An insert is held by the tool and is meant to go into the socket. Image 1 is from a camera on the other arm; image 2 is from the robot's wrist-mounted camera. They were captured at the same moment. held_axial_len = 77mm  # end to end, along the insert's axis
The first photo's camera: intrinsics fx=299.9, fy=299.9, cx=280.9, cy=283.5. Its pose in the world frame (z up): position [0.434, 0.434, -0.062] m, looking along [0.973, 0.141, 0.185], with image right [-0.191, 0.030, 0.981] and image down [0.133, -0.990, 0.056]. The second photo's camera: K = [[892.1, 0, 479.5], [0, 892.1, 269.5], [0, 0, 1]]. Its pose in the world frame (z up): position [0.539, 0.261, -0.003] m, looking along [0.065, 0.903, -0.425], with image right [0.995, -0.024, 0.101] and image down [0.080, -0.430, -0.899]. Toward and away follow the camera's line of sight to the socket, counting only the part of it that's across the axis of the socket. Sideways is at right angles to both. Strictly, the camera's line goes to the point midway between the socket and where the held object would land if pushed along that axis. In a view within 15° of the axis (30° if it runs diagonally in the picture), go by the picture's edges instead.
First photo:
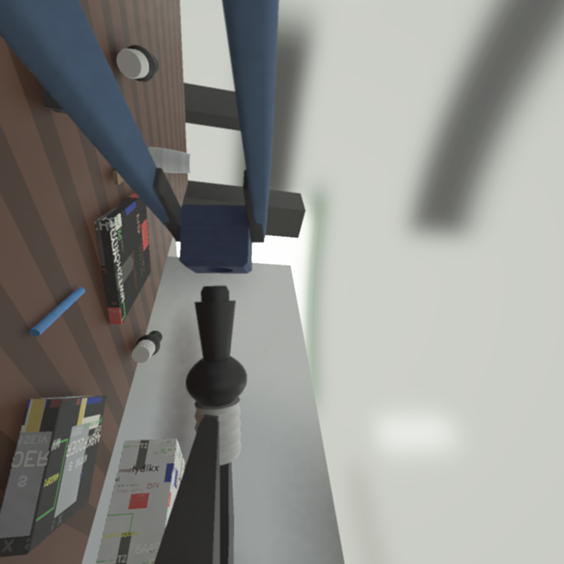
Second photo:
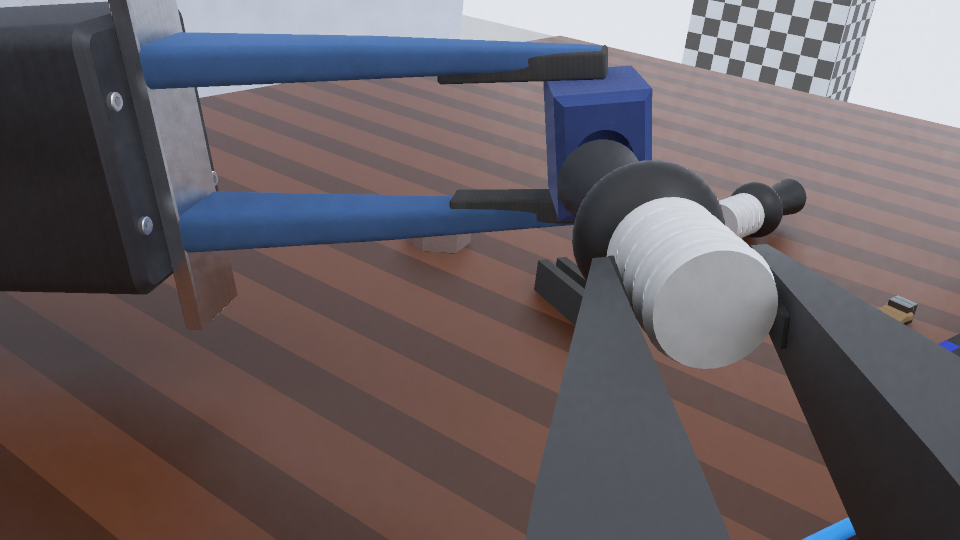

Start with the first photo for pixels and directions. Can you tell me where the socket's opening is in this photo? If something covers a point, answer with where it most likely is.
[218, 270]
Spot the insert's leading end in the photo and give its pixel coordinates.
[214, 286]
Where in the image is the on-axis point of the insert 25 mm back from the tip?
[216, 340]
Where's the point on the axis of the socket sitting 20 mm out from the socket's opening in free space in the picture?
[217, 311]
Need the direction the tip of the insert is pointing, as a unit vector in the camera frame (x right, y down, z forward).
[-0.03, -1.00, 0.04]
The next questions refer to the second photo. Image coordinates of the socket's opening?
[604, 158]
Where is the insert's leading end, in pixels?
[592, 173]
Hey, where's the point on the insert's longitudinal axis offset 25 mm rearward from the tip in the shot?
[621, 206]
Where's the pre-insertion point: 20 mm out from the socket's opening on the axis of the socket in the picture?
[618, 186]
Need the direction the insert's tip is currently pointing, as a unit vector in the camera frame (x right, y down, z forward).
[-0.12, -0.36, 0.92]
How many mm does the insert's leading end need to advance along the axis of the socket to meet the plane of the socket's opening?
8.2 mm
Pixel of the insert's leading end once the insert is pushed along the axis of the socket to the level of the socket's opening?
[587, 162]
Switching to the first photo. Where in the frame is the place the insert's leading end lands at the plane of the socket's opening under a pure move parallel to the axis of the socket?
[215, 268]
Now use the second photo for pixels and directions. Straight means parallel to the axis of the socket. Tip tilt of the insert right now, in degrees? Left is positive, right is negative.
+6°
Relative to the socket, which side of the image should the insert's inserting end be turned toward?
Right
